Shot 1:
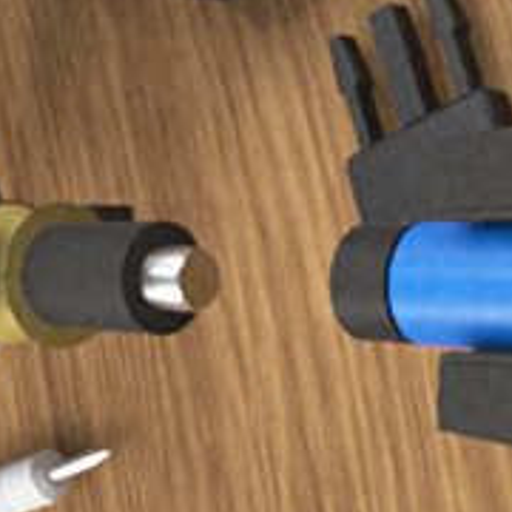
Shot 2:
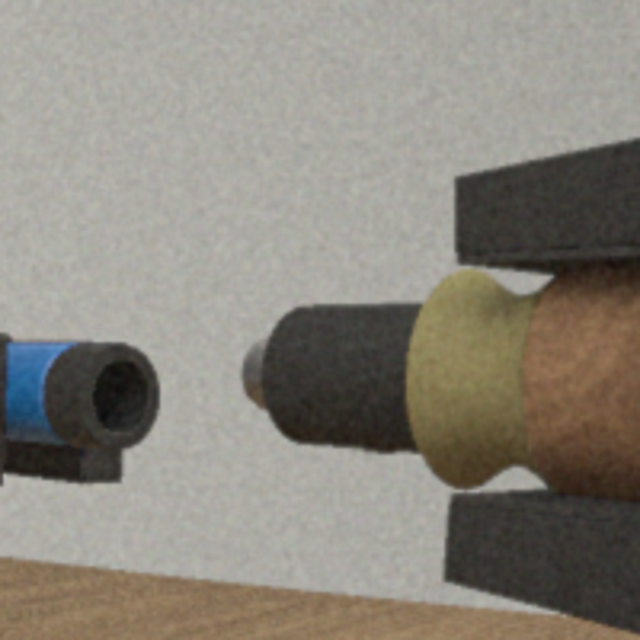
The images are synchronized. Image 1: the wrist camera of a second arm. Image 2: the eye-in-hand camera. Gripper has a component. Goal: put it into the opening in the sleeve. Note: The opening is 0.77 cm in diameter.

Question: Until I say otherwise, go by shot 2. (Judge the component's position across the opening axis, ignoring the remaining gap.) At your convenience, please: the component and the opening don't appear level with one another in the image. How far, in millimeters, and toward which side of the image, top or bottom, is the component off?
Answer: Toward the top, 2.9 mm
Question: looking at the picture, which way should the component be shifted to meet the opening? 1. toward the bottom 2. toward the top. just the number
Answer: 1
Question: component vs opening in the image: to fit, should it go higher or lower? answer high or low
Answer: low
